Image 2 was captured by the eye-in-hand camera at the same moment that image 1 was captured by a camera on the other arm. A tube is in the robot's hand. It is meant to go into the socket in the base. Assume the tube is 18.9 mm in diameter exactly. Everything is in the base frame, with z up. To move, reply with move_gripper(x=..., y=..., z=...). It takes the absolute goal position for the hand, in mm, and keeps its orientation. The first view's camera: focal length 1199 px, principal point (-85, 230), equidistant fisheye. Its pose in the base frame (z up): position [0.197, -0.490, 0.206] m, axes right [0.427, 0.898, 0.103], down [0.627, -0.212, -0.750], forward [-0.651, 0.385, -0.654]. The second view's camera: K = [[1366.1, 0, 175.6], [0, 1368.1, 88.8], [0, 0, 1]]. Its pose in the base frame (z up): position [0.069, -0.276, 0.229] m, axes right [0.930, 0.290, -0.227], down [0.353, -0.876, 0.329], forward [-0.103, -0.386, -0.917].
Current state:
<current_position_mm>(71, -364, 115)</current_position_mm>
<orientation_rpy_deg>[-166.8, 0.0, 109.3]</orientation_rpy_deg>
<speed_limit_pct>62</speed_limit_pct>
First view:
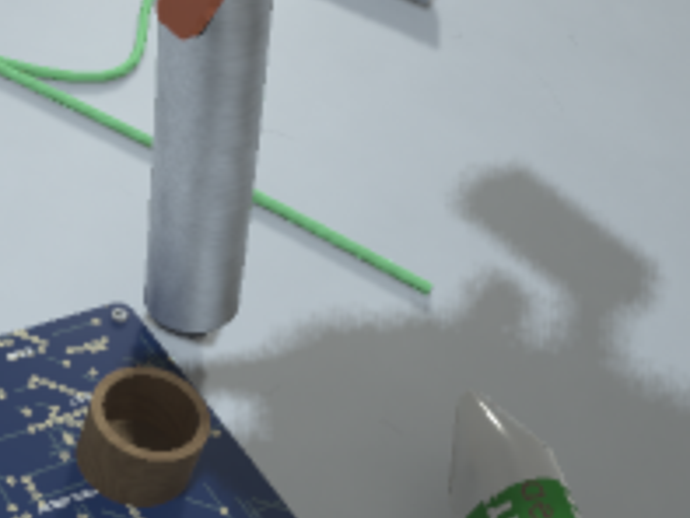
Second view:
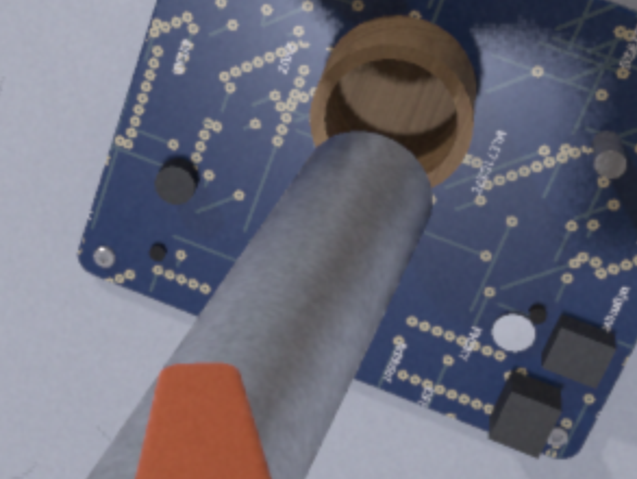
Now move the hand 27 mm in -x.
move_gripper(x=44, y=-364, z=115)

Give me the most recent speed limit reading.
62%

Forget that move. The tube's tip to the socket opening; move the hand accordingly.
move_gripper(x=72, y=-365, z=83)
